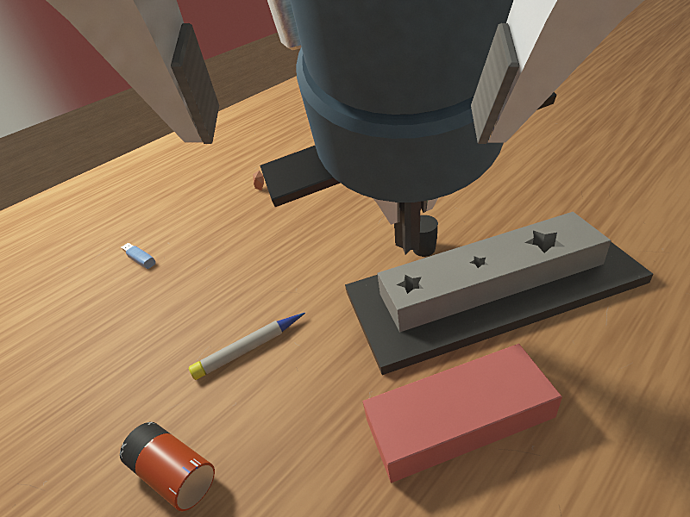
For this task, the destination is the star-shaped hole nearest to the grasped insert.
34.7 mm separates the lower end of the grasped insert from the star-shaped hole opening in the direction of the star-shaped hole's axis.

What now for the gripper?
Swing the grasped insert's rear end 21.2 degrees to the far side, pivoting on its tip. Then slide it straight in.
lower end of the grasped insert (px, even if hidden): [408, 245]
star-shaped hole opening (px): [410, 283]
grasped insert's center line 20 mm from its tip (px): [407, 228]
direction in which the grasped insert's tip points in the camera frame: [0.13, 0.47, 0.87]
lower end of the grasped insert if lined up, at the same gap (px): [407, 244]
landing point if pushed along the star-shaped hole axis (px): [410, 283]
